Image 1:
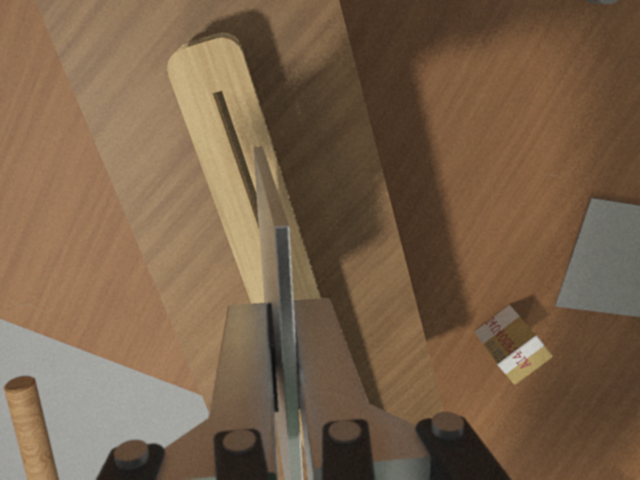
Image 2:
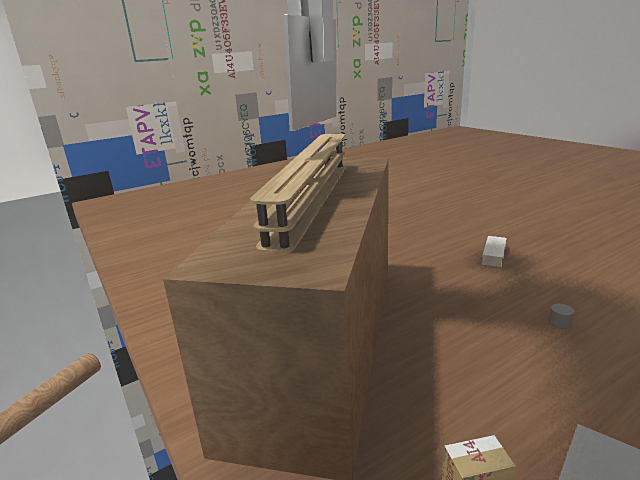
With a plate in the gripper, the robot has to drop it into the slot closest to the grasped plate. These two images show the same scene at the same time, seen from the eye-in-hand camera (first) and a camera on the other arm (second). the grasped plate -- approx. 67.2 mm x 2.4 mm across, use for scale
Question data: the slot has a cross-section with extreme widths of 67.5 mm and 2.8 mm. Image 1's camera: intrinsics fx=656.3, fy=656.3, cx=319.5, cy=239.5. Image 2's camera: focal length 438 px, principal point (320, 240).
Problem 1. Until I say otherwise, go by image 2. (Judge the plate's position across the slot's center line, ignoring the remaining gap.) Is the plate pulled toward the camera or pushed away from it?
pulled
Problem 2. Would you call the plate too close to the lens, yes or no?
Yes
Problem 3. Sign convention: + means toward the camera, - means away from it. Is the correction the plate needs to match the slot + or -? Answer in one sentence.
The correction is -.
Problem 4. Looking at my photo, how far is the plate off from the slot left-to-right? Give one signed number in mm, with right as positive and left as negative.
-4 mm
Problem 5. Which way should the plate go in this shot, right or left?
It should go right.
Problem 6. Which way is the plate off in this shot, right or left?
It's off to the left.
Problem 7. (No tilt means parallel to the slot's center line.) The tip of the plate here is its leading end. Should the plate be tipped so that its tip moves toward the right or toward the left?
Its tip should move toward the right.
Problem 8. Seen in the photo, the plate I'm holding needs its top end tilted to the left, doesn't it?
Yes
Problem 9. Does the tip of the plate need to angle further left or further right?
Further right
